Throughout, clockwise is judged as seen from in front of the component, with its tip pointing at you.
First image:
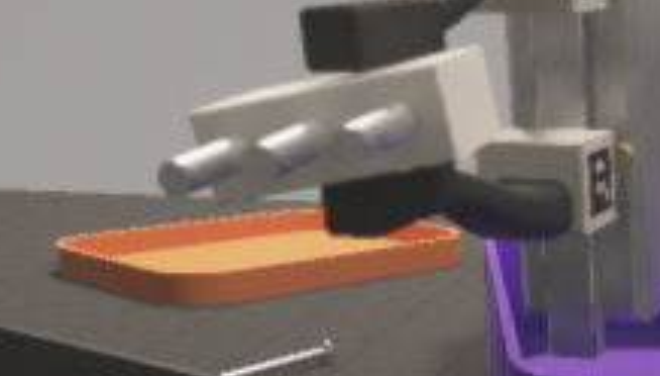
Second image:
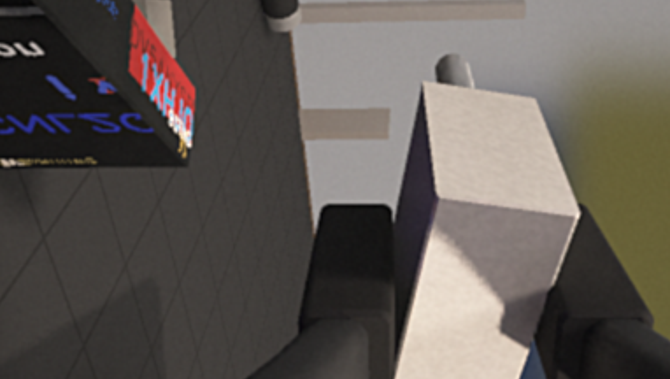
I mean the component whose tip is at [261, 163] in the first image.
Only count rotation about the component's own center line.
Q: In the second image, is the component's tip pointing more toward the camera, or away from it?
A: Away

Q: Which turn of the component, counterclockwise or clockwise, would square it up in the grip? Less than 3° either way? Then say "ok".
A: Clockwise
